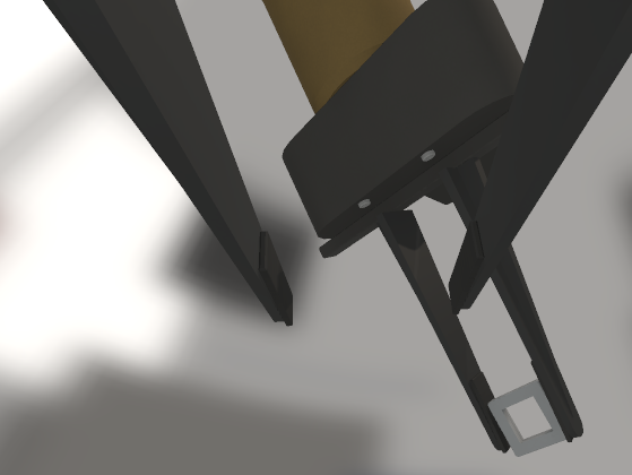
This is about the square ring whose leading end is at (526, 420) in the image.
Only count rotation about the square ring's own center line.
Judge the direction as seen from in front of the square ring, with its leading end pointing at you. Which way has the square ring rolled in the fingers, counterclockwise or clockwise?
Counterclockwise
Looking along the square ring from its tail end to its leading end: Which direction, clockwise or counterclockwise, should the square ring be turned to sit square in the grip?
Counterclockwise
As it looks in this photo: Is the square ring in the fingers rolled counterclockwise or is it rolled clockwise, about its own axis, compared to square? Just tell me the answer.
Counterclockwise
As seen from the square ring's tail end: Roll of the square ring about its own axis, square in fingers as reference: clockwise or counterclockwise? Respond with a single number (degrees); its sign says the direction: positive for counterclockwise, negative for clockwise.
-8
